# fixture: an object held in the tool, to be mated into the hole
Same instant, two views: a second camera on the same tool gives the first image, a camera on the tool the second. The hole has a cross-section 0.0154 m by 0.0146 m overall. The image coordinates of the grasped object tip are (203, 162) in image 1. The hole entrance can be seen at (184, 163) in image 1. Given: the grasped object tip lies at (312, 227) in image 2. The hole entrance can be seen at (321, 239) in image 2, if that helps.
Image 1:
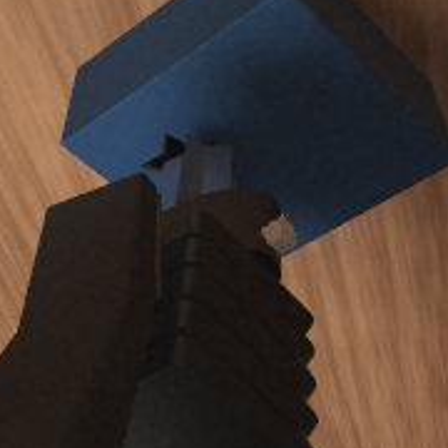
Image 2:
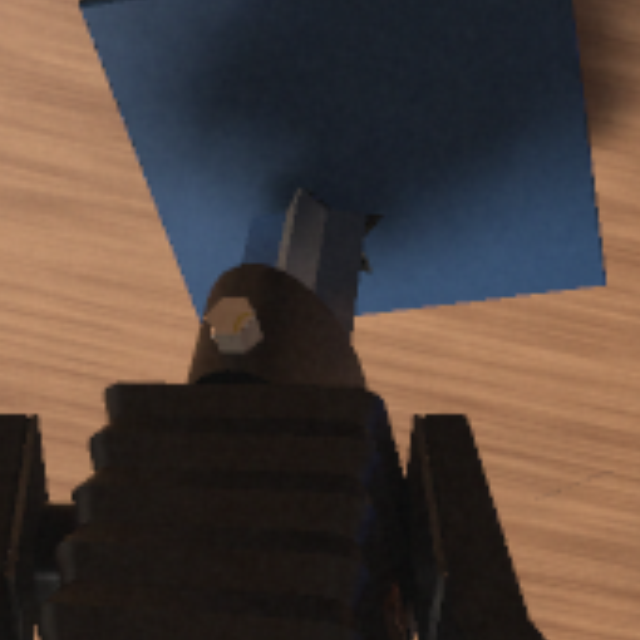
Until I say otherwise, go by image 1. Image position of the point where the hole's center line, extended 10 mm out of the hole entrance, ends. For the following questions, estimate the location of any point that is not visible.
(182, 202)
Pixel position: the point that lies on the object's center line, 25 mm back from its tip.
(189, 259)
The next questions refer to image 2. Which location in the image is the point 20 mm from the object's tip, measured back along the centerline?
(290, 361)
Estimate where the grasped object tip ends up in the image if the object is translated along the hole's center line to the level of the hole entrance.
(312, 210)
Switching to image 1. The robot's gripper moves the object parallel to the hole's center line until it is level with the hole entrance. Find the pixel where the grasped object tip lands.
(203, 151)
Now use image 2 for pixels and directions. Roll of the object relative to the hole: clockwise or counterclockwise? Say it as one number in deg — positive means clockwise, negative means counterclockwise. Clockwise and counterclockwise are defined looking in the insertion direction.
1
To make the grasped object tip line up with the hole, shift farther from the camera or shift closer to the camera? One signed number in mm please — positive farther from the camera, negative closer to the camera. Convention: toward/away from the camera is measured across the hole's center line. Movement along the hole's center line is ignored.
5
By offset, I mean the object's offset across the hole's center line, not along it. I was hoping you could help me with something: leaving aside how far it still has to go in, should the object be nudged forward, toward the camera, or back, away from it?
back
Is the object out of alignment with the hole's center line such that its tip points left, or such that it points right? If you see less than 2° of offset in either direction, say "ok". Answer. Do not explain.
Right
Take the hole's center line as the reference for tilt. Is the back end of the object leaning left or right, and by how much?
Left, 8°
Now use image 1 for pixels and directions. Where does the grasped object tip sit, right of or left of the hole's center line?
Right
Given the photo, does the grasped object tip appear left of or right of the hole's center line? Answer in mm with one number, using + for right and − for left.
4
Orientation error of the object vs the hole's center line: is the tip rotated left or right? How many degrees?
5° right
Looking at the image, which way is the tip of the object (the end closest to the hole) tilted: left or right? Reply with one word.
right
